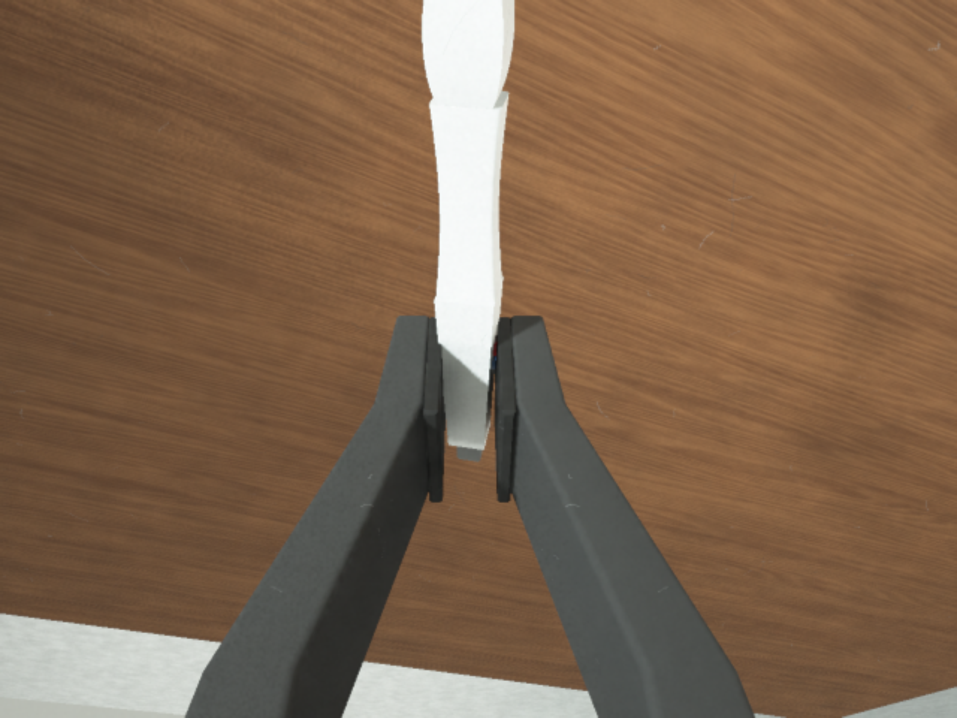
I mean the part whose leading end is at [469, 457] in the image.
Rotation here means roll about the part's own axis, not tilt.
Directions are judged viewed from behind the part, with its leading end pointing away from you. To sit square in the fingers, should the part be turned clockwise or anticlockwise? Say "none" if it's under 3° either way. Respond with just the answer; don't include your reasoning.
anticlockwise
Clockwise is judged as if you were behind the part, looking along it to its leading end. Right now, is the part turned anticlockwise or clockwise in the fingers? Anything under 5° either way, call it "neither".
clockwise
